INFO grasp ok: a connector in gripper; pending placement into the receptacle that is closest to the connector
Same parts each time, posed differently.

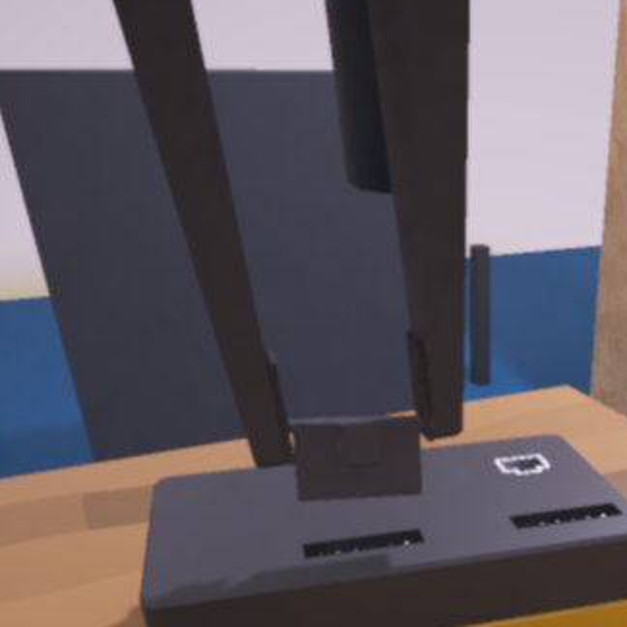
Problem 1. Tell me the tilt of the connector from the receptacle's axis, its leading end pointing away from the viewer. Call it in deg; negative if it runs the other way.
-11

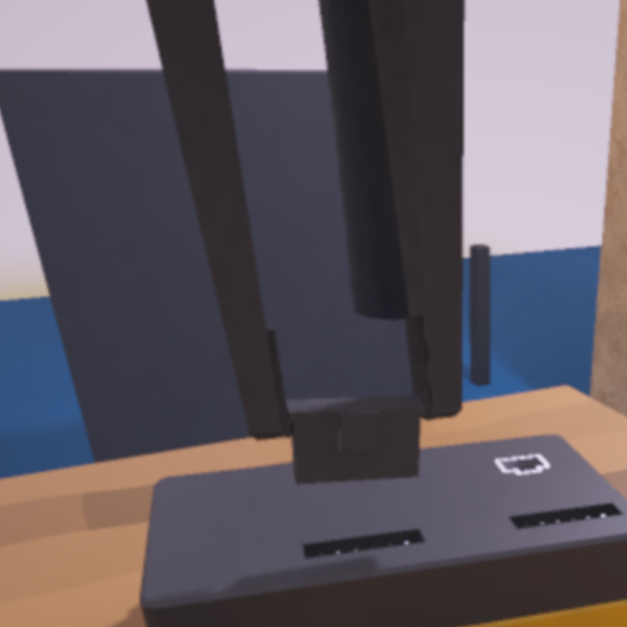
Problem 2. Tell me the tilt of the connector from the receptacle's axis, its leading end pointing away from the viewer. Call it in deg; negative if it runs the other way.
3

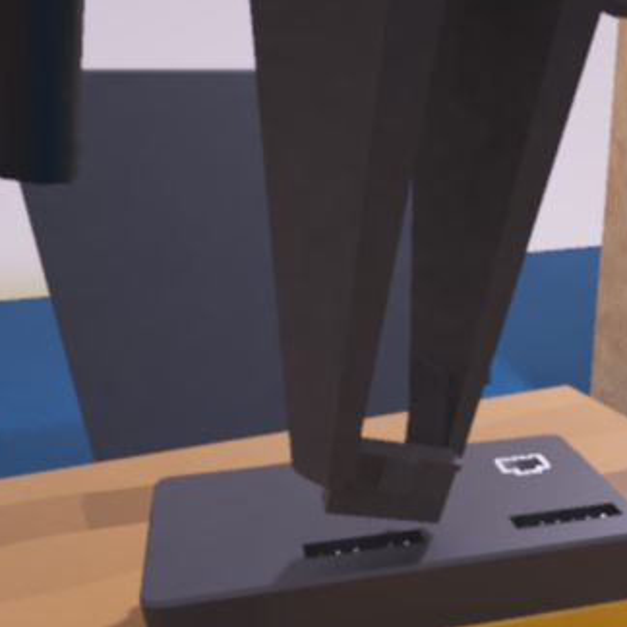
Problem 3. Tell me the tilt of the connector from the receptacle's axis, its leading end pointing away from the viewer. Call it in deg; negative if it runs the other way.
7

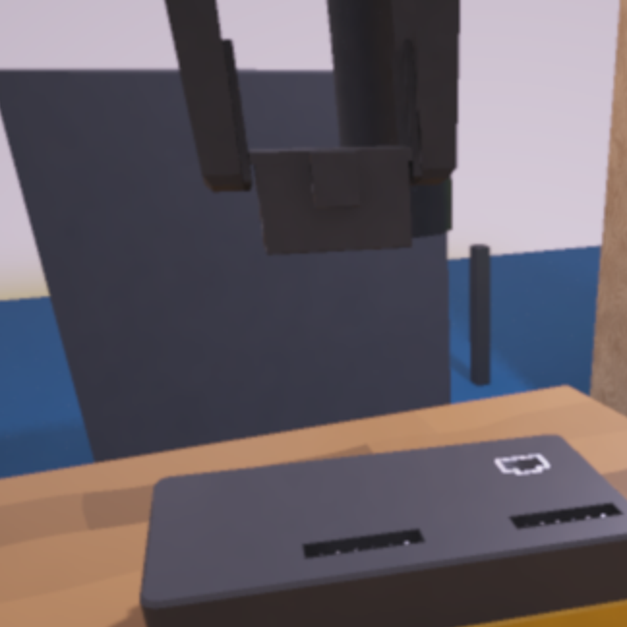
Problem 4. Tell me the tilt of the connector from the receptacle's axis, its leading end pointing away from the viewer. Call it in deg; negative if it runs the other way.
0
